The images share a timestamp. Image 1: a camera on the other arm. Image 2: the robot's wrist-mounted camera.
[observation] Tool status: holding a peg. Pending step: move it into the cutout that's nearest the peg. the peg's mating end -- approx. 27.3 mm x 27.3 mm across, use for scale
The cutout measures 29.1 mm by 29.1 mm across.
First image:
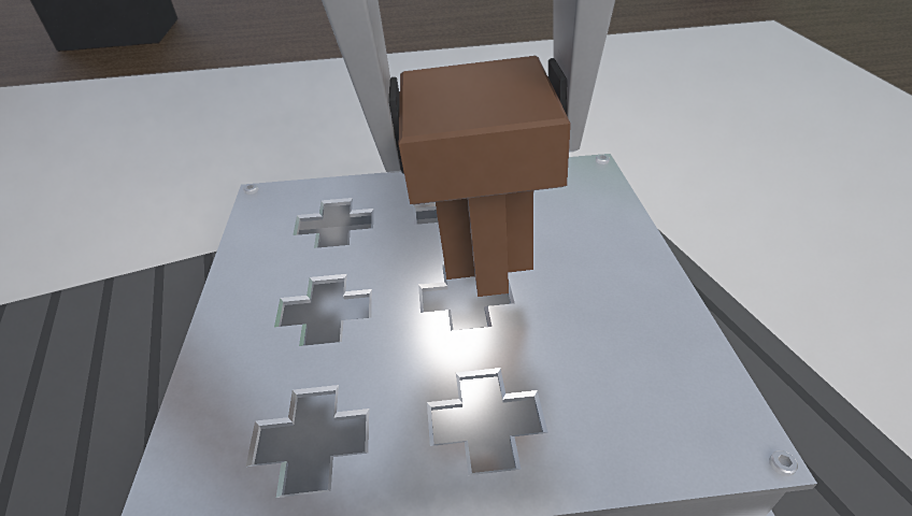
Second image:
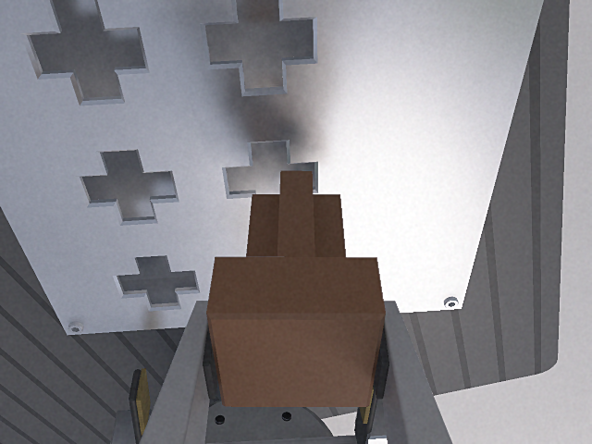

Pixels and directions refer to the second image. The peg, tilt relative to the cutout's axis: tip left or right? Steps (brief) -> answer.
Tip at [296, 203]
50 mm back along its center line: [296, 333]
If it were straight, that would be at [308, 332]
The difference has a component of 12.2 px left
At about 4.03 px/mm, that's 12.2 / 4.03 = 3.0 mm
Its back end leans asin(3.0 / 50) = 3° that way, so its tip points right
Answer: right
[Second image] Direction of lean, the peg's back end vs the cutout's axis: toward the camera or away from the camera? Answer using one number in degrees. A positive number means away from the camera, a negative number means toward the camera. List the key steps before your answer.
If it were straight, the peg would be seen about 40° from end-on
It's seen about 40° from end-on
Its back end leans 40 - 40 = 0°
Answer: 0
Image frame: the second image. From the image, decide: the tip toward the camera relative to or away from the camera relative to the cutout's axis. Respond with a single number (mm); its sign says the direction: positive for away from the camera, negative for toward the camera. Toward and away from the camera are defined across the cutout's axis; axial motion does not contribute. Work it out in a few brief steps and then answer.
The second image: tip at [296, 203], cutout at [271, 180]
The first image: tip at [488, 267], cutout at [465, 293]
Let g be the gap along the axis, d the offset away from the second image's camera, and s the offset to the right in the second image
s ≈ 7.6 mm
In the second image it looks 7.4 mm out along the axis: 0.61 g + 0.79 d - 0.03 s = 7.4
In the first image it looks 8.3 mm out along the axis: 0.7 g - 0.71 d + 0.07 s = 8.3
Solving: g = 11.7 mm, d = 0.6 mm
Answer: 0.6
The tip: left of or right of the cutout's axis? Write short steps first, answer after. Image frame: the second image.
Tip at [296, 203], cutout at [271, 180]
Gap along the axis ≈ 11.7 mm
Pushed straight in, it lands at [294, 180]
Its miss has a component of 22.9 px right
Scale that way ≈ 3.02 px/mm
Offset = 22.9 / 3.02 = 7.6 mm
Answer: right
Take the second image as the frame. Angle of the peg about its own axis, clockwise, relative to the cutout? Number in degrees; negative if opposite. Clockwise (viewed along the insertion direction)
2
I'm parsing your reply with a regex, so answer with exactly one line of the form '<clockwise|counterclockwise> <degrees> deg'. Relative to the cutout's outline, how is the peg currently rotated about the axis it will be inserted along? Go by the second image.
clockwise 2 deg
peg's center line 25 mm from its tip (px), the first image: [483, 204]
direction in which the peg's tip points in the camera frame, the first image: [0.09, 0.74, 0.67]
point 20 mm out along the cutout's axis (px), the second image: [273, 221]
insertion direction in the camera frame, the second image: [-0.06, -0.67, 0.74]
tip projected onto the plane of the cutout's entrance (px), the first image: [488, 292]
